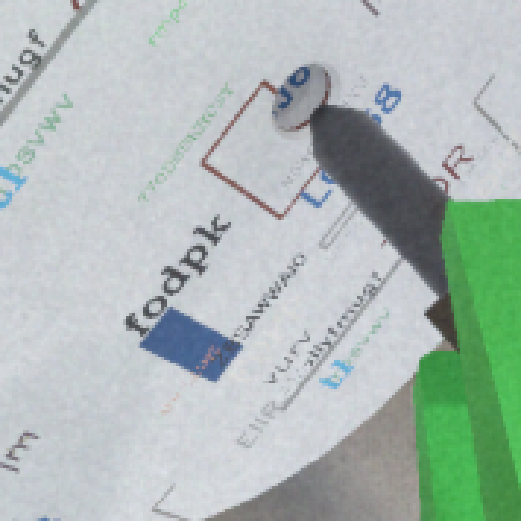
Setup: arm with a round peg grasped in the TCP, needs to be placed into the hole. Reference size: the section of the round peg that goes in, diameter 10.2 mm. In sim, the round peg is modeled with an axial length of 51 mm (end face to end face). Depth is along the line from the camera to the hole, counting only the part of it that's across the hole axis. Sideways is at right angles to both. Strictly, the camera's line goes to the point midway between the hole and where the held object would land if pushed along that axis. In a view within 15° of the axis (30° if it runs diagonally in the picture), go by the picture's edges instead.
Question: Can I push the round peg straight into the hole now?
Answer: No. Swing the round peg's tail end 9° toward the top of the picture, pivoting on its tip. Move the round peg 0.6 mm toward the viewer. Then slide it straight in.
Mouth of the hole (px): (306, 101)
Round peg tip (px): (320, 115)
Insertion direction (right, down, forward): [-0.50, -0.37, 0.78]
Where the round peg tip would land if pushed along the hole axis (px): (307, 105)
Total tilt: 9°
